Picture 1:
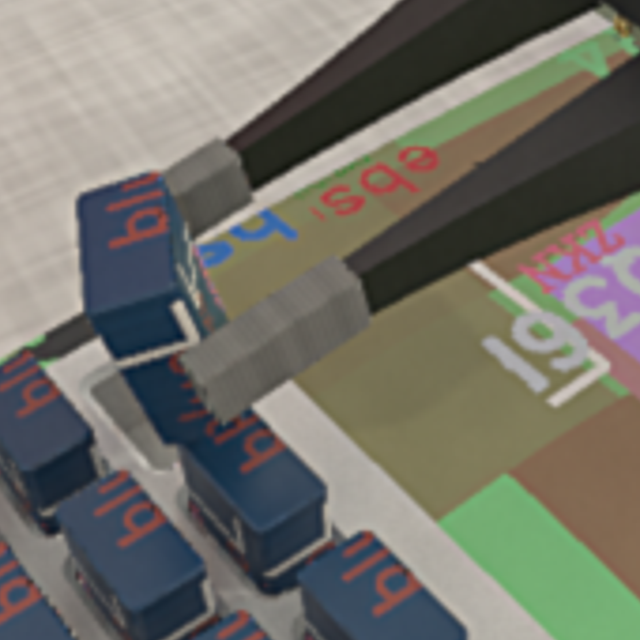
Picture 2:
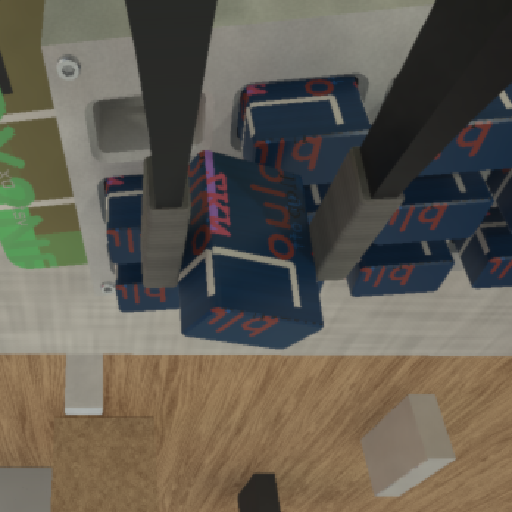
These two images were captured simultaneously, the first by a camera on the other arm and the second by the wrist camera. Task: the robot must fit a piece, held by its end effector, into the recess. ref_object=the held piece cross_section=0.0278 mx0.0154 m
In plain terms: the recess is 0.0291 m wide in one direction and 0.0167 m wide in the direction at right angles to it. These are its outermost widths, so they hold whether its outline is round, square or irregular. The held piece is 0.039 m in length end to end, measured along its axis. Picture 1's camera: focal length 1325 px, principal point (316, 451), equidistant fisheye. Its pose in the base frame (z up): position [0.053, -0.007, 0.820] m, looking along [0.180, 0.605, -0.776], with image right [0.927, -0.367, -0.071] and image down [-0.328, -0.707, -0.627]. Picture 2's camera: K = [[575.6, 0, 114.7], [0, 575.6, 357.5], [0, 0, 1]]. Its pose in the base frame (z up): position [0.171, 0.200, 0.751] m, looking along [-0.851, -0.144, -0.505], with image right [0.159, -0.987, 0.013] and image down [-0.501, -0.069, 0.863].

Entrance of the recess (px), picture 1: (153, 404)
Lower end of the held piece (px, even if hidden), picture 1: (195, 377)
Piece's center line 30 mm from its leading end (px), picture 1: (140, 272)
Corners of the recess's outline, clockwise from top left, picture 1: (83, 383), (151, 344), (227, 425), (156, 468)
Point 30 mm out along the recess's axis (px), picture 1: (127, 298)
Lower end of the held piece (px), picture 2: (236, 180)
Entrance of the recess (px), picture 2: (150, 128)
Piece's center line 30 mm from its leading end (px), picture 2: (248, 294)
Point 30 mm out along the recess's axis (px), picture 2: (155, 211)
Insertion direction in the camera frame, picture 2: [-0.01, -0.86, 0.51]
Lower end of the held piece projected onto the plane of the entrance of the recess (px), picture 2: (225, 116)
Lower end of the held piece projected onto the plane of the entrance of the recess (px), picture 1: (212, 458)
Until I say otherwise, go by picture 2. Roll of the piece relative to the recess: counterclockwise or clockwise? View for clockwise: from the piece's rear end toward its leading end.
Clockwise
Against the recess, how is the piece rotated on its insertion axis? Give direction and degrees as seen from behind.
Clockwise 27°
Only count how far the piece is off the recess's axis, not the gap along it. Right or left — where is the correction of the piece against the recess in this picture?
Left
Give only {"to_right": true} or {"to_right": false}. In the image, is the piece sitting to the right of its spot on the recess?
{"to_right": true}
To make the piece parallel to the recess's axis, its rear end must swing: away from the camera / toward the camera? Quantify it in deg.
Toward, 11°
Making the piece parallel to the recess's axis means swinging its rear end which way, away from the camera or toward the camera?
Toward
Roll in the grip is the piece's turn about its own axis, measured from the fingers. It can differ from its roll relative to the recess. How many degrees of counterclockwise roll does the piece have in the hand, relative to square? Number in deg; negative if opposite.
-23
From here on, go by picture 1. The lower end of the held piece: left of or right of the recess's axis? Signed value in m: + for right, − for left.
+0.0089
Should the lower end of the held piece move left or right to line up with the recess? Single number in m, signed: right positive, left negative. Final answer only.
-0.0089
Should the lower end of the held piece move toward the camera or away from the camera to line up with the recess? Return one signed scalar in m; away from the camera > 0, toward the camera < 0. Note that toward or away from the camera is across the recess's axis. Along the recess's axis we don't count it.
+0.0175
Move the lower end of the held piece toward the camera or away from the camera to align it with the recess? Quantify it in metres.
Away, 0.0175 m
